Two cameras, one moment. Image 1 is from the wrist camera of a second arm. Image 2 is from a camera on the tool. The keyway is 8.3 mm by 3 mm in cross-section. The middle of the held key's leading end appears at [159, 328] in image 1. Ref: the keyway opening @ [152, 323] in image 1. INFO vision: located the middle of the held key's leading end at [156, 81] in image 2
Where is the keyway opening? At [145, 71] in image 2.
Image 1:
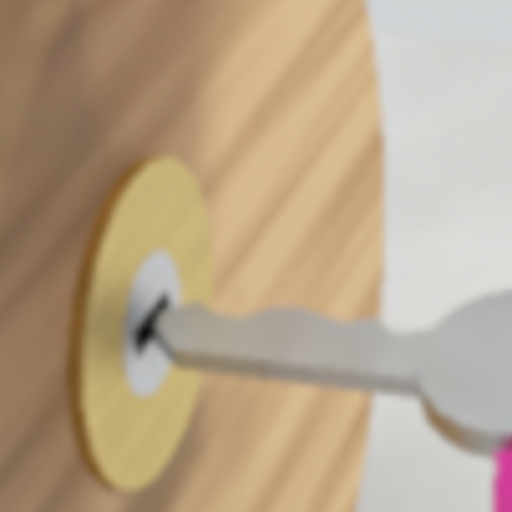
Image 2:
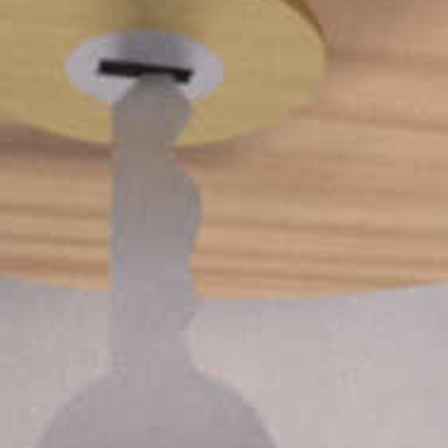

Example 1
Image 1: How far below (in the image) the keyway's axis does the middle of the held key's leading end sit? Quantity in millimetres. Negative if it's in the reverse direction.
0.4
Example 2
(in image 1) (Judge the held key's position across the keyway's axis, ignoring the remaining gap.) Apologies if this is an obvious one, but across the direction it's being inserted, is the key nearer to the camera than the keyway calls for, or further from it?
further
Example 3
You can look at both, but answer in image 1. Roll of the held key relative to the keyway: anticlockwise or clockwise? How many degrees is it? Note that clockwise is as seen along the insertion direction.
10 degrees anticlockwise
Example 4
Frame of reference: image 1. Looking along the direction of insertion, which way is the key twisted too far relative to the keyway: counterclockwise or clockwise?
counterclockwise
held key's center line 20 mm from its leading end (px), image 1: [358, 352]
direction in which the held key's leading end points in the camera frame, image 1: [-0.96, -0.09, 0.27]
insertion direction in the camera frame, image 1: [-0.96, -0.09, 0.27]
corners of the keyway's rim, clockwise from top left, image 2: [100, 57], [195, 68], [188, 84], [95, 74]
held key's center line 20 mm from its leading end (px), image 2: [156, 297]
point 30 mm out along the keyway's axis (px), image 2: [144, 409]
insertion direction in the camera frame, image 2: [-0.02, -0.97, 0.22]
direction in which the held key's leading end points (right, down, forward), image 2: [-0.02, -0.97, 0.22]
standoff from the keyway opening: 0.2 mm
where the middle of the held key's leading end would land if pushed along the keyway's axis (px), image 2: [156, 79]
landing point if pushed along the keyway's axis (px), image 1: [158, 328]
